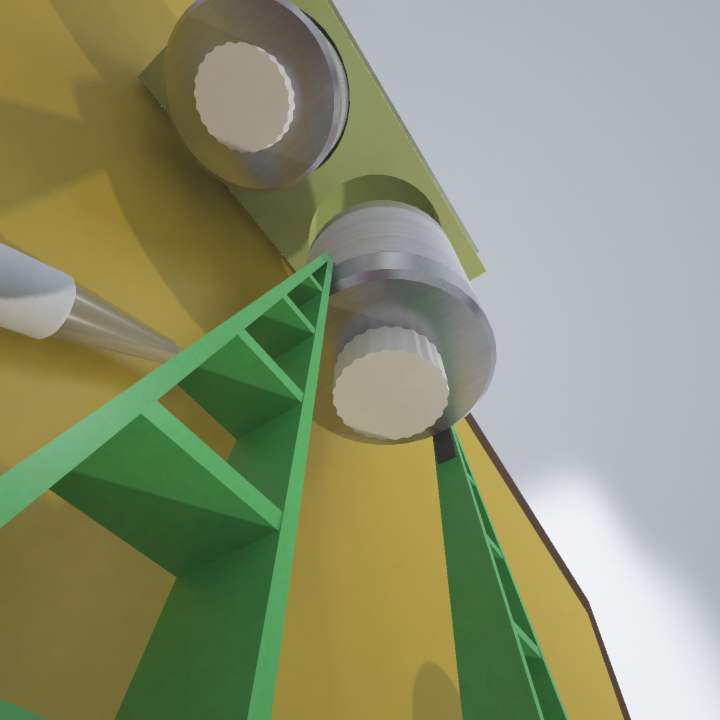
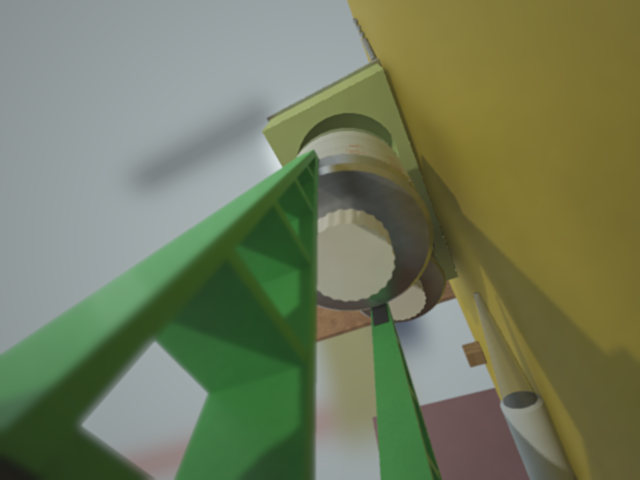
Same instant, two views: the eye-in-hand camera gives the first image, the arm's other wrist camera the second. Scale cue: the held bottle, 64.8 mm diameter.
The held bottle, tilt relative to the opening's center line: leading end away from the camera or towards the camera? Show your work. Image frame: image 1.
If it were straight, the held bottle would be seen about 20° from end-on
It's seen about 24° from end-on
Its rear end leans 24 - 20 = 4° away from the camera, so its leading end points towards the camera
Final answer: Towards

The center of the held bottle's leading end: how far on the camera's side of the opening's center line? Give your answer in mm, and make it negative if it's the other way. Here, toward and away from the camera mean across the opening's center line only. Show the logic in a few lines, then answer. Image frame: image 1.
Image 1: leading end at (379, 274), opening at (375, 245)
Image 2: leading end at (346, 186), opening at (347, 166)
Let g be the gap along the axis, d the offset away from image 1's camera, and s the offset to the right in image 1
s ≈ 2.0 mm
In image 1 it looks 12.3 mm out along the axis: 0.29 g + 0.96 d - 0.01 s = 12.3
In image 2 it looks 10.8 mm out along the axis: 0.33 g - 0.92 d - 0.22 s = 10.8
Solving: g = 37.9 mm, d = 1.4 mm
Final answer: -1.4

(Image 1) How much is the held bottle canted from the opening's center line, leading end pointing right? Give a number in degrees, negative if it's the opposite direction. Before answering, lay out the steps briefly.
Leading end at (379, 274)
50 mm back along its center line: (385, 333)
If it were straight, that would be at (381, 326)
The difference has a component of 3.4 px right
At about 2.93 px/mm, that's 3.4 / 2.93 = 1.2 mm
Its rear end leans asin(1.2 / 50) = 1° that way, so its leading end points left
Final answer: -1

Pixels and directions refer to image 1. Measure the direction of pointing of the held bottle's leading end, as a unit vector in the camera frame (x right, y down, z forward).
[0.02, -0.56, 0.83]

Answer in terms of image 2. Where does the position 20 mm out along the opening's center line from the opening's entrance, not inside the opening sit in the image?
(348, 177)

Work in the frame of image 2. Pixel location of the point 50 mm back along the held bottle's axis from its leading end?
(347, 222)

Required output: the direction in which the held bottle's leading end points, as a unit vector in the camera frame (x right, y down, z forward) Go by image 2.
[0.06, -0.46, 0.88]

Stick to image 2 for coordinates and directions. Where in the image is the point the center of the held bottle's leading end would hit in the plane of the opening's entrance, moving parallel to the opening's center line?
(344, 163)

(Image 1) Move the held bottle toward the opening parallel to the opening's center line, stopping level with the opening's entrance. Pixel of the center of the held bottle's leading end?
(379, 248)

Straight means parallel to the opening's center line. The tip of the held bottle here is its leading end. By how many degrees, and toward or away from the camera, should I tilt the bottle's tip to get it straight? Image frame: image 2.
3 degrees, toward the camera.

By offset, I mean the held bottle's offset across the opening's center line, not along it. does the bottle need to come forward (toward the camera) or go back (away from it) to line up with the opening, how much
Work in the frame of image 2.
back, 1.8 mm

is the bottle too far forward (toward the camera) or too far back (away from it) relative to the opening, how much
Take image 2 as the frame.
too far forward, 1.8 mm
